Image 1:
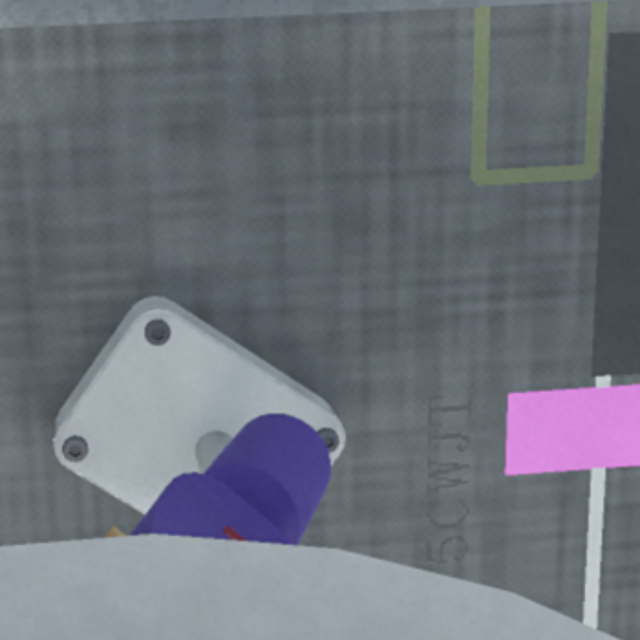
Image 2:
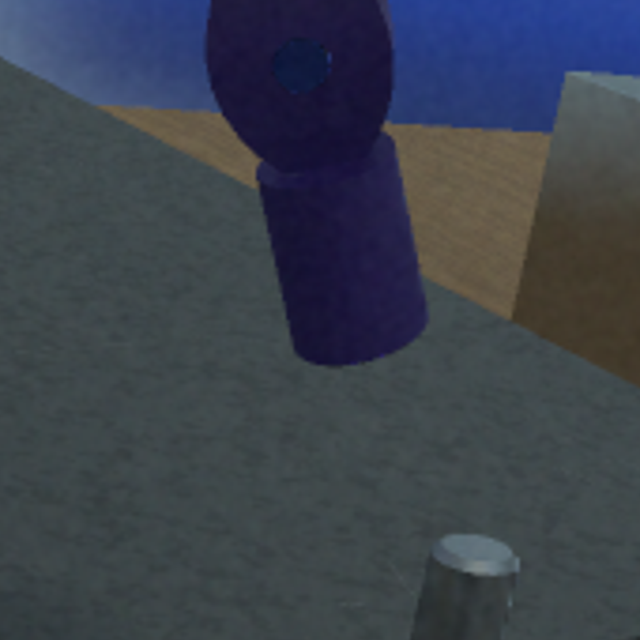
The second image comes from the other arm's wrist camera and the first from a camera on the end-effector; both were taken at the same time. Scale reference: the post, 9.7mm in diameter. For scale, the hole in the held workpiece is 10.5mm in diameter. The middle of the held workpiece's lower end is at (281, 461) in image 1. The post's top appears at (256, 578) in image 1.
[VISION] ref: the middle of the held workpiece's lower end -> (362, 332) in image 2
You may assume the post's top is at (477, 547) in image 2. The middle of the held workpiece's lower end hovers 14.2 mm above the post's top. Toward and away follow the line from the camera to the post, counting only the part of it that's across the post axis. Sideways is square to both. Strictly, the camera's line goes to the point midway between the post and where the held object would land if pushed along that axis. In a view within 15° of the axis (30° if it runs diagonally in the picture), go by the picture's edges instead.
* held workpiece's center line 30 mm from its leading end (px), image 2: (312, 92)
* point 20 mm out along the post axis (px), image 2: (518, 363)
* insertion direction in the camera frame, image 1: [-0.07, -0.20, 0.98]
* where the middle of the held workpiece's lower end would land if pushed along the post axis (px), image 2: (335, 453)
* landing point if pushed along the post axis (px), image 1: (264, 424)
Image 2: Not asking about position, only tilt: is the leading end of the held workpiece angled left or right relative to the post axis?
right
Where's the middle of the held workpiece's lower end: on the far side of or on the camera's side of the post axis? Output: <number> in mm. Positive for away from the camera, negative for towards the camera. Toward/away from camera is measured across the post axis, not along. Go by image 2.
22.6
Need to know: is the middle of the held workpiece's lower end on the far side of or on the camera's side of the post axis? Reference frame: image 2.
far side
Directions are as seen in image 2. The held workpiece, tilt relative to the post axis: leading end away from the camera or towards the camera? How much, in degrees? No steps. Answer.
away, 14.0°
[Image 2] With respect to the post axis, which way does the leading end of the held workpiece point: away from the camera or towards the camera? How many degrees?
away, 14.0°
